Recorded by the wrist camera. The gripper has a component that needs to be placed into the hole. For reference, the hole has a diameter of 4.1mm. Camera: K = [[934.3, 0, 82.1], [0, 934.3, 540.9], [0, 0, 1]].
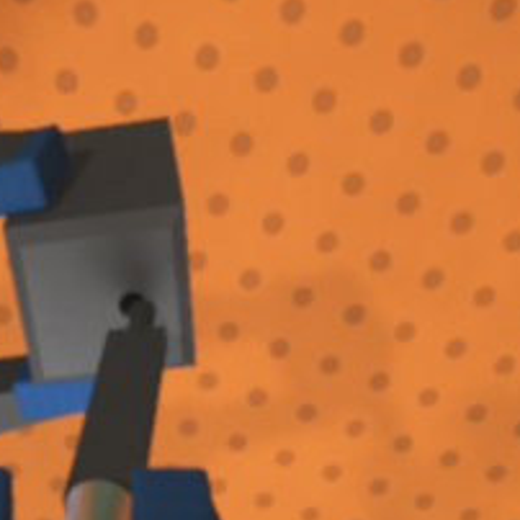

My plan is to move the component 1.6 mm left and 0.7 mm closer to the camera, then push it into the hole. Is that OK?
Not yet. Swing the component's rear end 7 degrees right, pivoting on its tip. Then make that move, and guide it straight in.
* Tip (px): (143, 310)
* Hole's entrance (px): (132, 305)
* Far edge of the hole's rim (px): (133, 318)
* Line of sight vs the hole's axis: 26 degrees
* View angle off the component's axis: 26 degrees
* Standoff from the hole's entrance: 0.4 mm
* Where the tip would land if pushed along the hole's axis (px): (143, 309)
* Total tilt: 7 degrees
